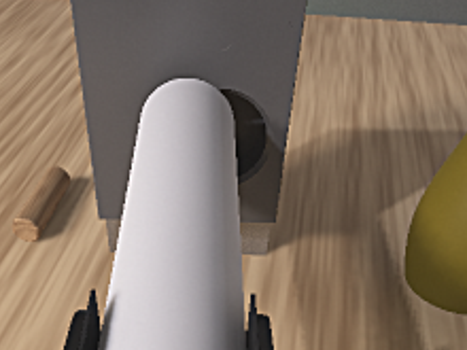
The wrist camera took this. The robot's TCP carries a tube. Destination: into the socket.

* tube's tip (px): [187, 126]
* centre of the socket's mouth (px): [220, 141]
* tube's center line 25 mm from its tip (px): [184, 162]
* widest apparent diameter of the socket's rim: 94 px
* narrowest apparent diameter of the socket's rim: 88 px
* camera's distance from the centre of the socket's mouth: 22.8 cm
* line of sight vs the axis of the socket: 27°
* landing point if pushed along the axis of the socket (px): [187, 117]
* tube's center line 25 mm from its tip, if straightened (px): [184, 162]
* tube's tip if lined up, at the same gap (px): [220, 150]
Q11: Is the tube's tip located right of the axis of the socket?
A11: no
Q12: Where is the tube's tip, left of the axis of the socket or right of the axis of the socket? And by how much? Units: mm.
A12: 12 mm left
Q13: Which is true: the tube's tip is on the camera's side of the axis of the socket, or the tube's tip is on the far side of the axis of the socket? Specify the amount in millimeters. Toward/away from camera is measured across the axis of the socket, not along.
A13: 9 mm to the camera's side
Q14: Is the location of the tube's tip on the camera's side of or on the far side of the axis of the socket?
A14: camera's side
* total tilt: 0°
